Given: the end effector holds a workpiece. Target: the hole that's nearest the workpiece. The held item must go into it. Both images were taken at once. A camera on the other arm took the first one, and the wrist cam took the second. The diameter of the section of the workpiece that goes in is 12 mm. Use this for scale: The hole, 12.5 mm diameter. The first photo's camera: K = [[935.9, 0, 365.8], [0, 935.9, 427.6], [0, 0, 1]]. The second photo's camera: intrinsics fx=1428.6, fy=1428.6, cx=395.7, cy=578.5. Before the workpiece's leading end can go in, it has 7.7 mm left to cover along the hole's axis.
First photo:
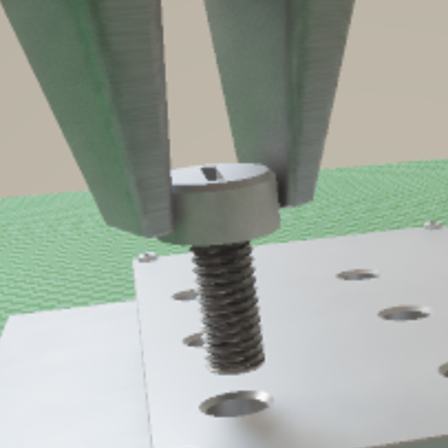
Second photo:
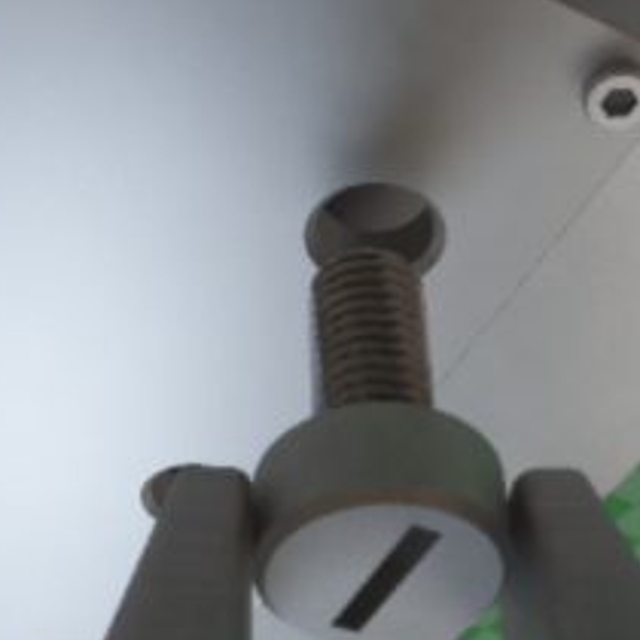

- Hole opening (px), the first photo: x=236, y=403
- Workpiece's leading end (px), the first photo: x=236, y=364
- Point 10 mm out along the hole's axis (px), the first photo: x=230, y=355
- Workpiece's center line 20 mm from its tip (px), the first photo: x=223, y=265
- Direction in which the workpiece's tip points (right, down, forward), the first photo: [0.06, 0.90, 0.42]
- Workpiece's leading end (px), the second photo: x=366, y=291
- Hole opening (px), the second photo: x=375, y=238
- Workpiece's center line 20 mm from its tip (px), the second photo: x=375, y=436
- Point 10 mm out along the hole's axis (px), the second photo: x=376, y=306
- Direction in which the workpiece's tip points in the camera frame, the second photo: [-0.05, -0.80, 0.60]
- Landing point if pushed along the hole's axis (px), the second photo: x=365, y=238
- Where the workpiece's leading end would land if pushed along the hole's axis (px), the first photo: x=240, y=401
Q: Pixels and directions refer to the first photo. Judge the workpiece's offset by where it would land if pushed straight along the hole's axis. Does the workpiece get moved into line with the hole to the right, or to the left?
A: left
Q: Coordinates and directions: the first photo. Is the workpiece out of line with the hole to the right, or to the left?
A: right
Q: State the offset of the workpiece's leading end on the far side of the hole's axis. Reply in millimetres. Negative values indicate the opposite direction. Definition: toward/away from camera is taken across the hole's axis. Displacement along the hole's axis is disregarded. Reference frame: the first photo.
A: 0.7
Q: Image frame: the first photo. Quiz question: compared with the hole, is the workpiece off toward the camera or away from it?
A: Away from it
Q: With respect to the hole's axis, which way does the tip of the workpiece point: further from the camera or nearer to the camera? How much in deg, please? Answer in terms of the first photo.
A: 3° further
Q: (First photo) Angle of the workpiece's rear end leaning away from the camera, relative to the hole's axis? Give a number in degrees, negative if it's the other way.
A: -3
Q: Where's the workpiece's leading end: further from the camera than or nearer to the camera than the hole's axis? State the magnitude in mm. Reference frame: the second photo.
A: 0.1 mm further
